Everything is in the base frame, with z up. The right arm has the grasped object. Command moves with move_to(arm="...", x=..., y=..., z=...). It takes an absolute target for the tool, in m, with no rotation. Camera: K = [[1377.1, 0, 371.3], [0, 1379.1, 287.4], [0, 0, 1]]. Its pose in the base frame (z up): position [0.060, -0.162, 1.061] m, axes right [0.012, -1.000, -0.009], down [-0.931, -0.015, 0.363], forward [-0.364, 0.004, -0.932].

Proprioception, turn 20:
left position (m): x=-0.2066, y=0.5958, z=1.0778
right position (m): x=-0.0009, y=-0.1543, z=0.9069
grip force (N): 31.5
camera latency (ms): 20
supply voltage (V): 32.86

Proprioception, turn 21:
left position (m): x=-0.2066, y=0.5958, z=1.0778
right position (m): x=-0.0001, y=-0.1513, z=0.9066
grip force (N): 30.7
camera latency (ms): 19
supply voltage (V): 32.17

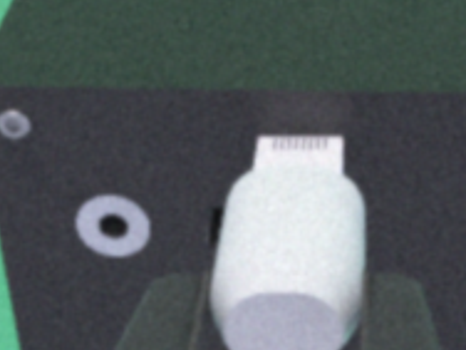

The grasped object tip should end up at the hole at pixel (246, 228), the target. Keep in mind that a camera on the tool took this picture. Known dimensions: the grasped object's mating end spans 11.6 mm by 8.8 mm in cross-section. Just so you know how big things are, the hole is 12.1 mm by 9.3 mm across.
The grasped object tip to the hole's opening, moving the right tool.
move_to(arm="right", x=-0.0120, y=-0.1429, z=0.9028)
